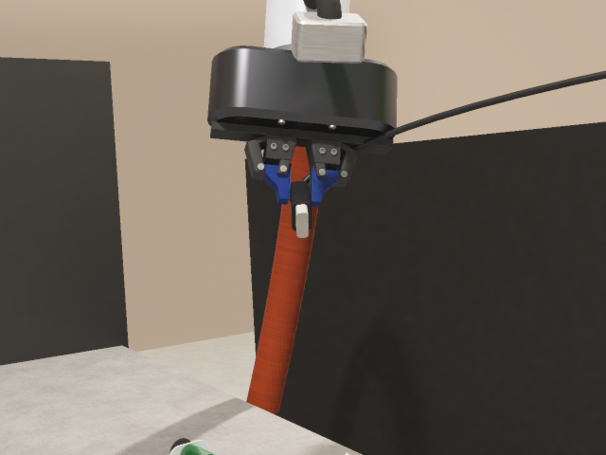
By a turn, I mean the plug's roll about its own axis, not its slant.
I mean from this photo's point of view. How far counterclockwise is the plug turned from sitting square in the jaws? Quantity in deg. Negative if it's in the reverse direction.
9
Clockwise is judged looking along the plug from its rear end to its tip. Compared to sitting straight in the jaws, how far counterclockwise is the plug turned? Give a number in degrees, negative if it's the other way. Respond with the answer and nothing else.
-9
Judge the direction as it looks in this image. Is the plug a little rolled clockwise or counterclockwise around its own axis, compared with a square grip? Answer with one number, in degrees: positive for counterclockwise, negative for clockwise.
9
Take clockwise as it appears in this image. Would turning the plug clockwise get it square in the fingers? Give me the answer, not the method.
Yes
